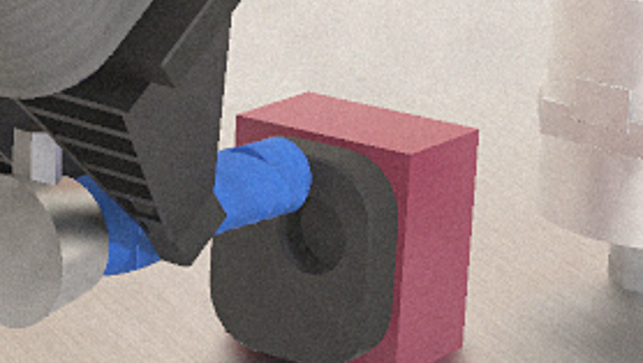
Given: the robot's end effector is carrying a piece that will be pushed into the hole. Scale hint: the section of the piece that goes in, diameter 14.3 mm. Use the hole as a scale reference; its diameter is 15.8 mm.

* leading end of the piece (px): (283, 173)
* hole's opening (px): (311, 235)
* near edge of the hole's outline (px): (342, 224)
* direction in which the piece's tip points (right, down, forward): [0.64, -0.23, 0.74]
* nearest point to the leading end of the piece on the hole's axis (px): (293, 242)
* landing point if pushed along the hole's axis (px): (301, 166)
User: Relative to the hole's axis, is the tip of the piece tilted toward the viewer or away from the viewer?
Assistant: toward
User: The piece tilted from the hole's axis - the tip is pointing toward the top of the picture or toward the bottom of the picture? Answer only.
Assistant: down
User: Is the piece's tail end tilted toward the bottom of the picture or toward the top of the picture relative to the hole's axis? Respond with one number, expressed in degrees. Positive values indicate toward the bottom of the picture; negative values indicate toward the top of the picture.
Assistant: -2.6
